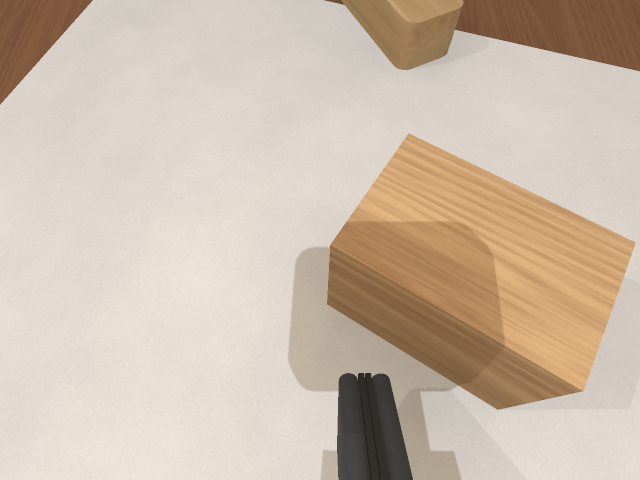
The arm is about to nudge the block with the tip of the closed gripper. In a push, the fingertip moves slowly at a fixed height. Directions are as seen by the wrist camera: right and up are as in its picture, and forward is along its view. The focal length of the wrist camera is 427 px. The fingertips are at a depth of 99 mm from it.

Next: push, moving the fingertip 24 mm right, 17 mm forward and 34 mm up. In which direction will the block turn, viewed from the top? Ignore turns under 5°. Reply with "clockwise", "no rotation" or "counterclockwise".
clockwise

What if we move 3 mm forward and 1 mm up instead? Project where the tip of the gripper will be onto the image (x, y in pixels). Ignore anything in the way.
[362, 402]

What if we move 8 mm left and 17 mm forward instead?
[325, 388]
